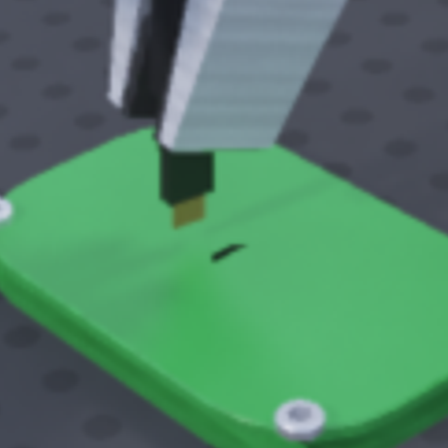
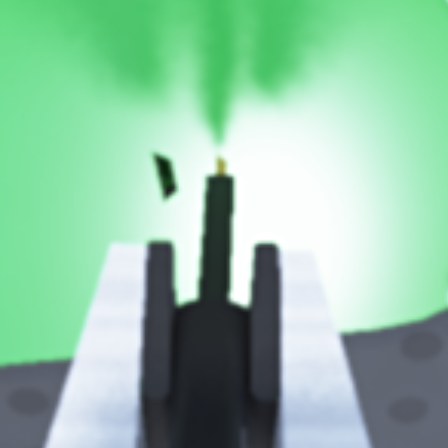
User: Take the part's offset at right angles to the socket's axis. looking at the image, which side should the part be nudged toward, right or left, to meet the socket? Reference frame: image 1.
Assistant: right
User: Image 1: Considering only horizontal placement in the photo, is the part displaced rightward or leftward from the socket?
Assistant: It's displaced leftward.
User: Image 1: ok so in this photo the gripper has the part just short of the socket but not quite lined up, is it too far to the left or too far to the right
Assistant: too far to the left
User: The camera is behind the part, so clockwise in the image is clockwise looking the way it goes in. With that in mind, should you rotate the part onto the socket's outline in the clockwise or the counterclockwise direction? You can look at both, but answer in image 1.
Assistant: Rotate it in the counterclockwise direction.
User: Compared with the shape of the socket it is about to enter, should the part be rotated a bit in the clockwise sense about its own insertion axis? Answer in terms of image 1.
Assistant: No
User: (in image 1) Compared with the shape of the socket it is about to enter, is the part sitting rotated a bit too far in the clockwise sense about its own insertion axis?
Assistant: Yes
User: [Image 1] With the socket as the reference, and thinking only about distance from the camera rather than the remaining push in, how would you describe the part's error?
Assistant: Further from the camera than the target
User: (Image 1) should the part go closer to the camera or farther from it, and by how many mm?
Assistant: closer to the camera, 3.3 mm
